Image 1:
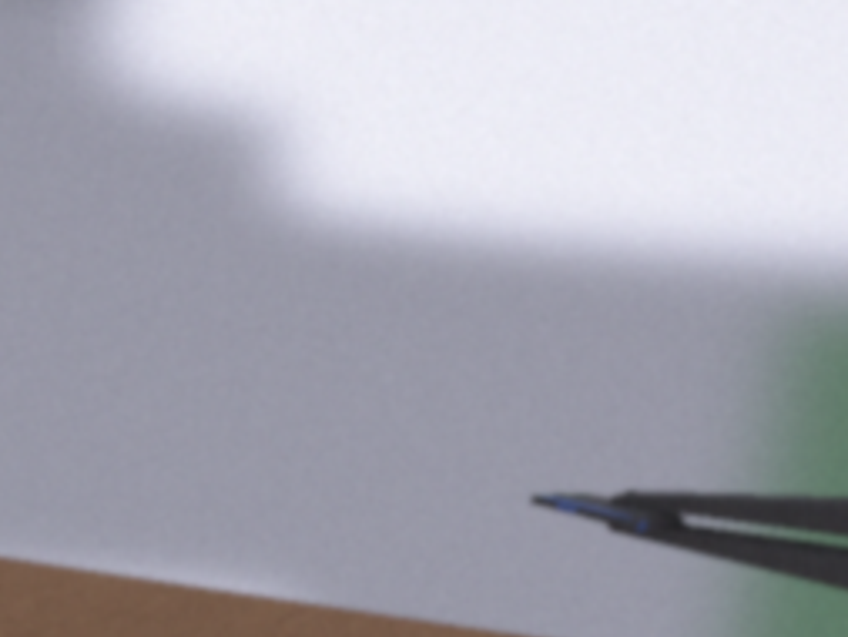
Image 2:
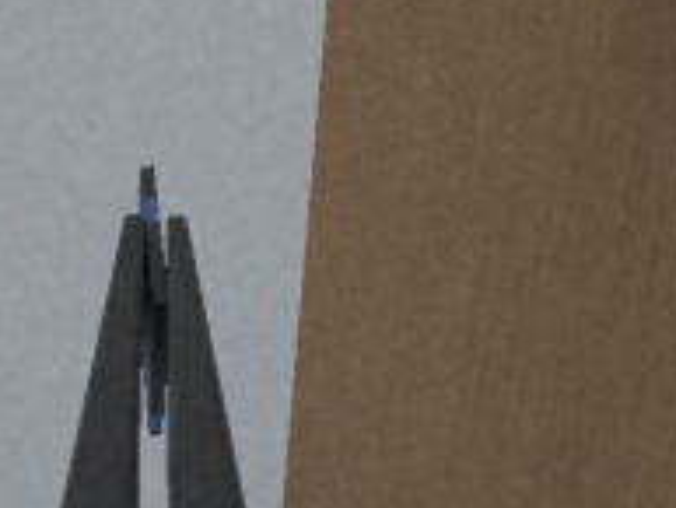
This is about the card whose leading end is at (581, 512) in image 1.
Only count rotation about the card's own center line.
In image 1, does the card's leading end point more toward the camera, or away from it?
toward

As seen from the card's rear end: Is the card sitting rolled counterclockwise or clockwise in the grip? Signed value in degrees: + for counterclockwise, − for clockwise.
5
